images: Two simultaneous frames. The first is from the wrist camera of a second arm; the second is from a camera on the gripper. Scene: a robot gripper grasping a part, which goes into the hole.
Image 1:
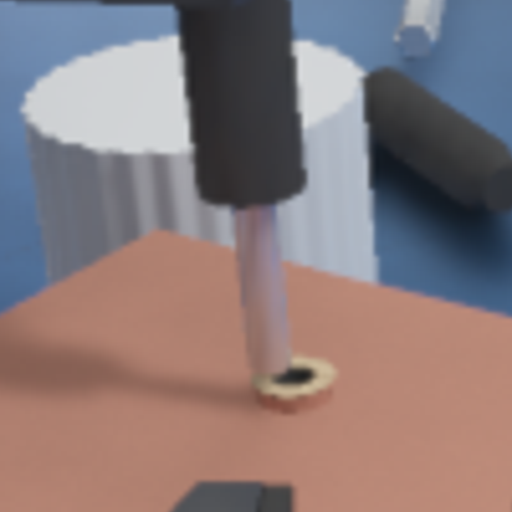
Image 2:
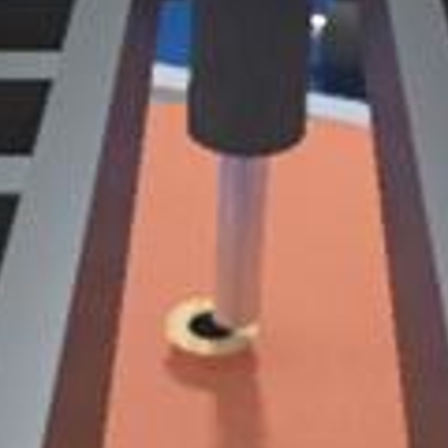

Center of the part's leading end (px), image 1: [270, 370]
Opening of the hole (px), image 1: [293, 376]
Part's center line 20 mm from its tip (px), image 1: [249, 165]
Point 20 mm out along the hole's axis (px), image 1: [273, 173]
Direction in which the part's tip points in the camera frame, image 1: [0.04, 0.86, 0.51]
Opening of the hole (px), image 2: [212, 326]
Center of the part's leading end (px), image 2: [236, 320]
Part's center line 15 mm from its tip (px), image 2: [244, 160]
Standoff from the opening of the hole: 1 mm
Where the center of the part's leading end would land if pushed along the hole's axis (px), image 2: [235, 334]
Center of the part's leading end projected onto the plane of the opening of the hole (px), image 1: [272, 383]
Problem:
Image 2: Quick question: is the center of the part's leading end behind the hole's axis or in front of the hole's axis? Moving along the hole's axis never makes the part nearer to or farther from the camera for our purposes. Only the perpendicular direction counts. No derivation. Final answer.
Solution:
In front
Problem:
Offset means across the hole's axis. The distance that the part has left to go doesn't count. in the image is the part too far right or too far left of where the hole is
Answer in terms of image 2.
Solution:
too far right
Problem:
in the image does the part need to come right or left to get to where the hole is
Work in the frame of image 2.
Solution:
left
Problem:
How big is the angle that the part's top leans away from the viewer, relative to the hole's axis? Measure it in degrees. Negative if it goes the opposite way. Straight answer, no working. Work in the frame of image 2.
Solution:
0
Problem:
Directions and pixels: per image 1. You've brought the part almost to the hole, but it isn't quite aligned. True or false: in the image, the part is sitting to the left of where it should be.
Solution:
True
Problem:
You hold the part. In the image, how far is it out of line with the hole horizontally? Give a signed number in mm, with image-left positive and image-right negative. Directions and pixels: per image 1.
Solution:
+2 mm
